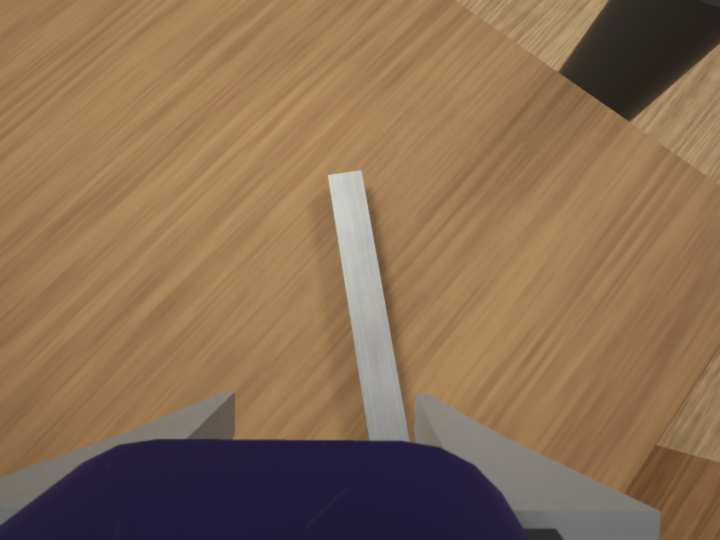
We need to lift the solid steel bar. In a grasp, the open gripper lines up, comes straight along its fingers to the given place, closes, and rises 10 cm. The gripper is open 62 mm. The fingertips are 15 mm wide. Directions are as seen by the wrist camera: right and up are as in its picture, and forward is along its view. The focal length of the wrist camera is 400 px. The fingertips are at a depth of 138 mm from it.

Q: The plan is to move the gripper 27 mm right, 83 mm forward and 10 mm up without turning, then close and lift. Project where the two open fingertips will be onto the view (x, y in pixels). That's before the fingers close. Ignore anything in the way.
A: (330, 340) and (442, 341)

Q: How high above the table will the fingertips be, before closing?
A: 9 mm

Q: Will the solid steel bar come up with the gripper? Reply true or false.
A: true

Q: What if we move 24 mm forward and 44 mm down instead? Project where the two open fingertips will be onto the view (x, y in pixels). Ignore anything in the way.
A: (253, 500) and (406, 501)

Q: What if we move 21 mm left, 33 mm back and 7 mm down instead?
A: (114, 485) and (351, 486)
